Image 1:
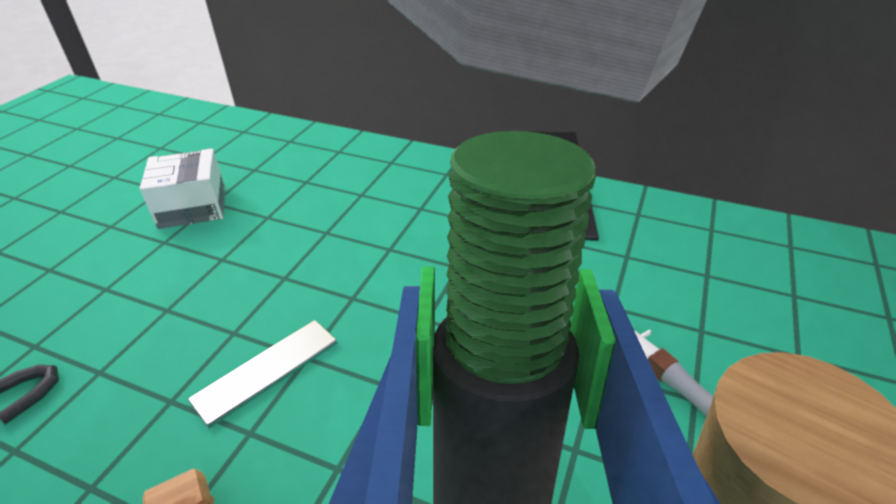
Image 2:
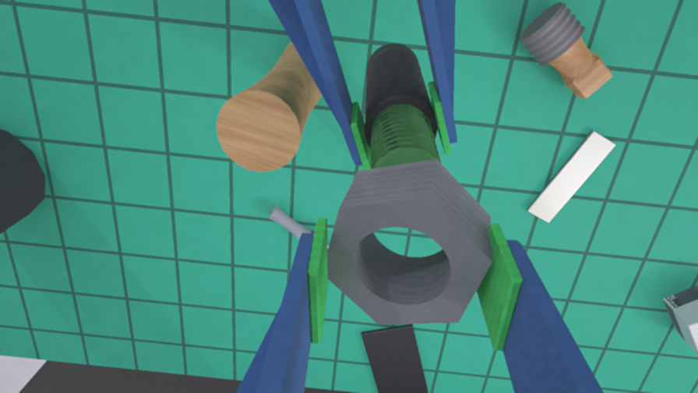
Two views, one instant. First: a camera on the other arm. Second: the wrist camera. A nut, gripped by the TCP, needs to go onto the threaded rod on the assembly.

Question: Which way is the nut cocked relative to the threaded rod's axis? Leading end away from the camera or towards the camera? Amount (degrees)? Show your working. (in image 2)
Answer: Leading end at x=411, y=223
10 mm back along its center line: x=405, y=247
If it were straight, that would be at x=414, y=249
The difference has a component of 1.8 px towards the camera
At about 3.51 px/mm, that's 1.8 / 3.51 = 0.5 mm
Its tail end leans asin(0.5 / 10) = 3° that way, so its leading end points away from the camera
Final answer: Away, 3°
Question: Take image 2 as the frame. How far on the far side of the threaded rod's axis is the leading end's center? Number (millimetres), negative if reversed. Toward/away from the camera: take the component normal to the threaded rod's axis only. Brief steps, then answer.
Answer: Image 2: leading end at x=411, y=223, threaded rod at x=407, y=181
Image 1: leading end at x=535, y=35, threaded rod at x=522, y=157
Let g be the gap along the axis, d the offset away from image 2's camera, and s the offset to the right in image 2
s ≈ -0.3 mm
In image 2 it looks 10.2 mm out along the axis: 0.51 g + 0.86 d = 10.2
In image 1 it looks 14.8 mm out along the axis: 0.91 g + 0.41 d - 0.01 s = 14.8
Solving: g = 14.9 mm, d = 3.0 mm
Final answer: 3.0
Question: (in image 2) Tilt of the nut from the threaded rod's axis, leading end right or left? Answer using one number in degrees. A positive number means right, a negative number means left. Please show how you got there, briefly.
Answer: Leading end at x=411, y=223
10 mm back along its center line: x=405, y=247
If it were straight, that would be at x=414, y=249
The difference has a component of 8.9 px left
At about 4.5 px/mm, that's 8.9 / 4.5 = 2.0 mm
Its tail end leans asin(2.0 / 10) = 12° that way, so its leading end points right
Final answer: 12
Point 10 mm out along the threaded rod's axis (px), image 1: x=529, y=82
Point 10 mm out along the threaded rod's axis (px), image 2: x=410, y=201
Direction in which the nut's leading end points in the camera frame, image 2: [0.24, -0.49, 0.84]
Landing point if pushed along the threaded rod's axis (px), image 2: x=407, y=191
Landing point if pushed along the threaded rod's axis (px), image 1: x=525, y=148
